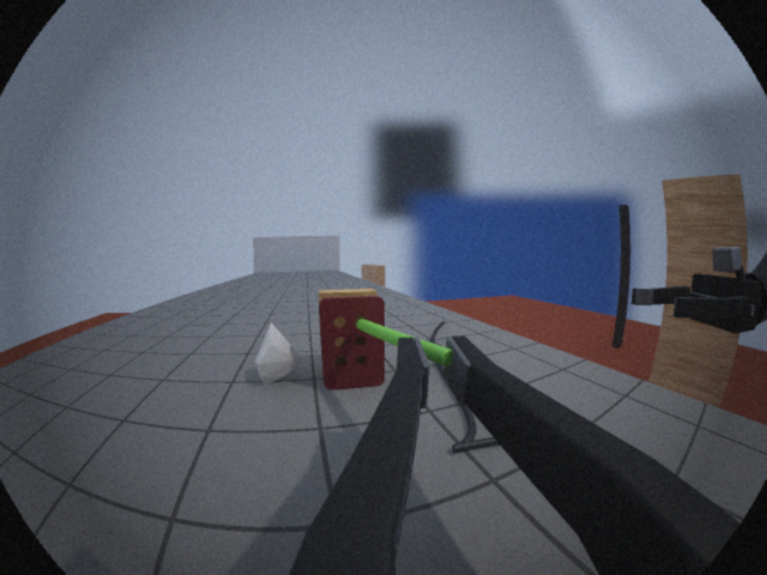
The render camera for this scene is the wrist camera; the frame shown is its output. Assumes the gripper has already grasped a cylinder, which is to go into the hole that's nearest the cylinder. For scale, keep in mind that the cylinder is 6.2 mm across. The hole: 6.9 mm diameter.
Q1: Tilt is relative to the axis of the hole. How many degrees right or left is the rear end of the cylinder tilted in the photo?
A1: 16° right.

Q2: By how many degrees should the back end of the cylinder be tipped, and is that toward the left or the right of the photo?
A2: 16°, toward the left.

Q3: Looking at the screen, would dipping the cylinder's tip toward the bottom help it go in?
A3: No
